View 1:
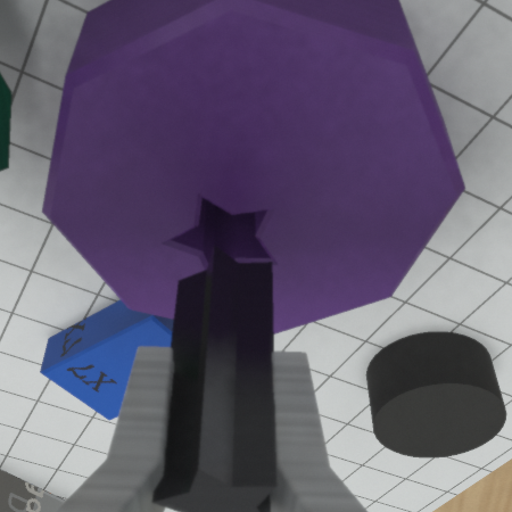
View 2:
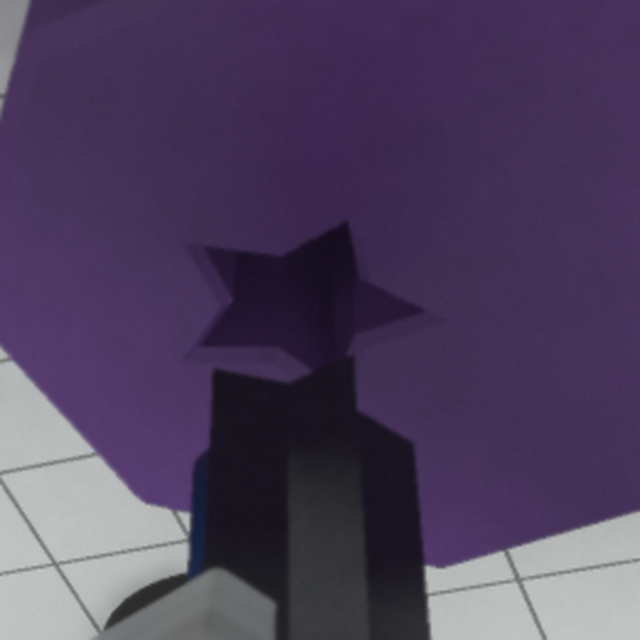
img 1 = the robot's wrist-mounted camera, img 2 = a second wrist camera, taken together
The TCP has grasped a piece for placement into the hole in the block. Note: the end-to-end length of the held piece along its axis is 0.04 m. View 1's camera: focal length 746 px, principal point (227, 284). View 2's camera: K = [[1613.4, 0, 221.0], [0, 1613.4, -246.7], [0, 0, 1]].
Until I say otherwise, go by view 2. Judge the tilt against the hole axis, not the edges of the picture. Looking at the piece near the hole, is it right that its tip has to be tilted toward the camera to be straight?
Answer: Yes
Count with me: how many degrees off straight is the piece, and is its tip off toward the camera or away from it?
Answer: 2.2 degrees, away from the camera.
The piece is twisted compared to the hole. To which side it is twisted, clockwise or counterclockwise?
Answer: Clockwise
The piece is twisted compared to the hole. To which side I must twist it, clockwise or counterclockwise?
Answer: Counterclockwise
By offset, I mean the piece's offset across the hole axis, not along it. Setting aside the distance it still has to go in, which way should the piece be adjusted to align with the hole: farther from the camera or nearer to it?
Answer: Nearer
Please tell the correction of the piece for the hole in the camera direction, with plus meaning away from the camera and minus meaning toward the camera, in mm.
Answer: -2 mm
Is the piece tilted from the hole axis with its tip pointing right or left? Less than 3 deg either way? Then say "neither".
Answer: neither
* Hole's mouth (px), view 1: (224, 240)
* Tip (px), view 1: (229, 282)
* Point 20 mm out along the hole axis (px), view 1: (221, 329)
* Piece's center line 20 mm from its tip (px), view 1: (224, 377)
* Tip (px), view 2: (297, 428)
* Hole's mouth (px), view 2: (301, 312)
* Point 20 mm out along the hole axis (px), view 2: (297, 563)
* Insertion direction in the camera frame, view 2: [0.06, -0.50, 0.87]
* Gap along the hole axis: 9 mm
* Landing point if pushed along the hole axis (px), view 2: (299, 326)
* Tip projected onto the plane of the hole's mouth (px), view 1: (230, 245)
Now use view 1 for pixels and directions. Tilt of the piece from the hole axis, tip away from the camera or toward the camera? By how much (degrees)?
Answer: Away, 2.6 deg
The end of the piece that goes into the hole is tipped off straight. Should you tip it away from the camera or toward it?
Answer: toward
